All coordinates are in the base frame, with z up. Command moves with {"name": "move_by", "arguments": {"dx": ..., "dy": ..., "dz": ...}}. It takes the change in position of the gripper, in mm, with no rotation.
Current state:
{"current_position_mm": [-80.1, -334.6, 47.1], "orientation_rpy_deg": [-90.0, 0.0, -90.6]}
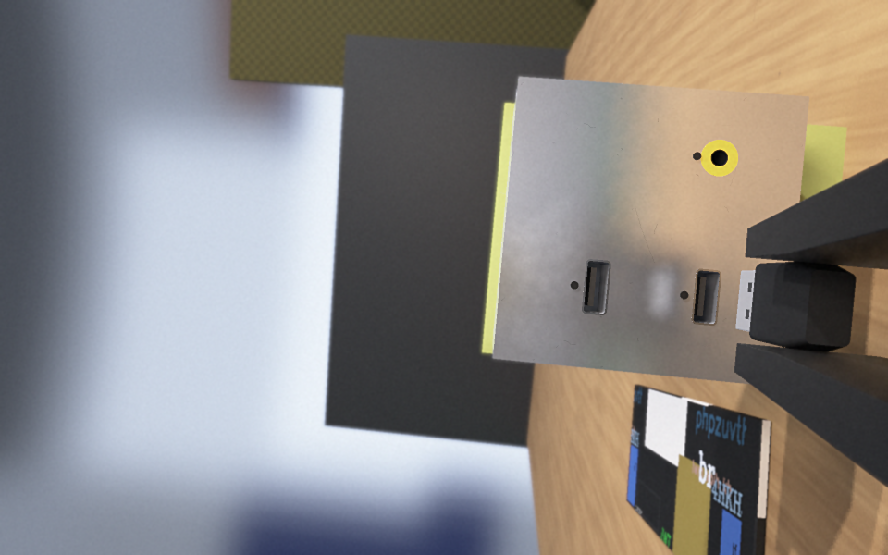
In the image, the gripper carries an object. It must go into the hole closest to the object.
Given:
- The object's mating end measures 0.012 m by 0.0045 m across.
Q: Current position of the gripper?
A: [-80.1, -334.6, 47.1]
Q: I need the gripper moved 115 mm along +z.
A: {"name": "move_by", "arguments": {"dx": 0.0, "dy": 0.0, "dz": 115.0}}
